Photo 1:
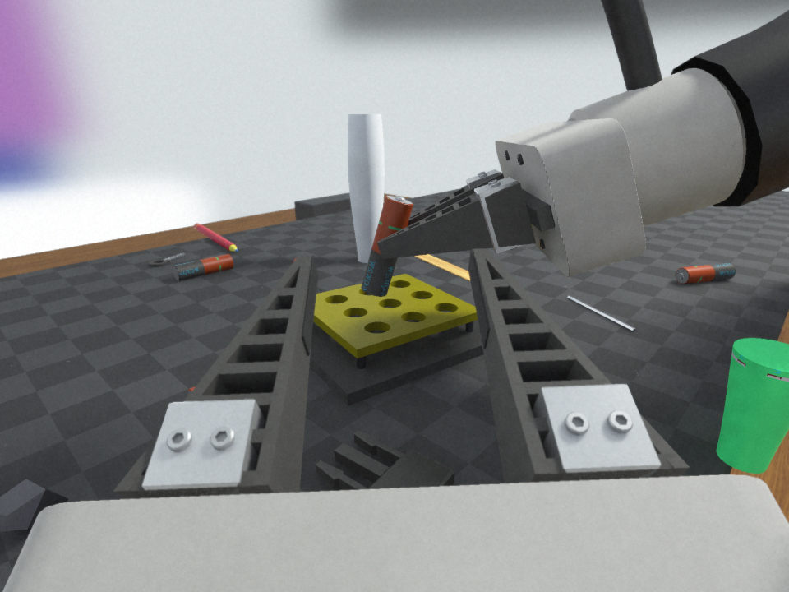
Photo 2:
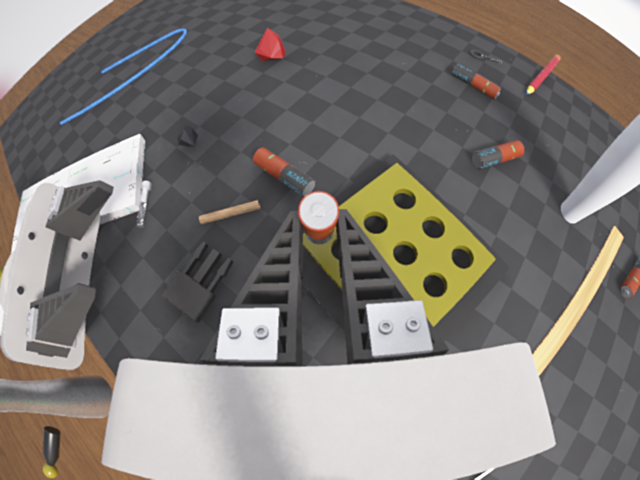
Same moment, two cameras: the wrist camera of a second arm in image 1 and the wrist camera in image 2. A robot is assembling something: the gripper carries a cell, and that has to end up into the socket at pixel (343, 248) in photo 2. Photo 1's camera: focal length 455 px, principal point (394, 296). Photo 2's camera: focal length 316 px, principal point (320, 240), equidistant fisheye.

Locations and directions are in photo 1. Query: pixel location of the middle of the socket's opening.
(377, 327)
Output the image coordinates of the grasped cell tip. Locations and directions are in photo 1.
(373, 291)
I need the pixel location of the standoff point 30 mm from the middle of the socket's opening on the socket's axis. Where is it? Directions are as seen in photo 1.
(376, 278)
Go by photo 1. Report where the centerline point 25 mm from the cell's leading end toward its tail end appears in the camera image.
(386, 247)
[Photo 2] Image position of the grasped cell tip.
(319, 230)
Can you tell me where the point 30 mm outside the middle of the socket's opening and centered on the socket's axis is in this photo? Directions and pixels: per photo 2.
(344, 227)
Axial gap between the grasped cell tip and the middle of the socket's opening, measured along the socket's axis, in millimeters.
27.6 mm
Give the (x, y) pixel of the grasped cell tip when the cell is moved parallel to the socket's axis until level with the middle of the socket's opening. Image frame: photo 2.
(321, 249)
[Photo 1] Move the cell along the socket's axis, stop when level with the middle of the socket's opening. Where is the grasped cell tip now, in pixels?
(374, 337)
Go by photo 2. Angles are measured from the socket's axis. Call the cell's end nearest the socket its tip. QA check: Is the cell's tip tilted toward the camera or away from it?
The tip is tilted 16° away from the camera.
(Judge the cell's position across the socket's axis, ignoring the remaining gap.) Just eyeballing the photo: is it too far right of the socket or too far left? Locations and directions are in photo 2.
It's too far left.
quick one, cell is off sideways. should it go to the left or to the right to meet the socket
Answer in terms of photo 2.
to the right
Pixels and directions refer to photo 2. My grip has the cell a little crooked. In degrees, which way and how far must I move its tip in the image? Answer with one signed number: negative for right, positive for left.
-2°
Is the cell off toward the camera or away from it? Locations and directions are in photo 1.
toward
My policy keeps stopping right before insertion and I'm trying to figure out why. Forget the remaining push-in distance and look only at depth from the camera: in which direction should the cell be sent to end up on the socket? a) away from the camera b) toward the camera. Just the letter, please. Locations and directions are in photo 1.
a
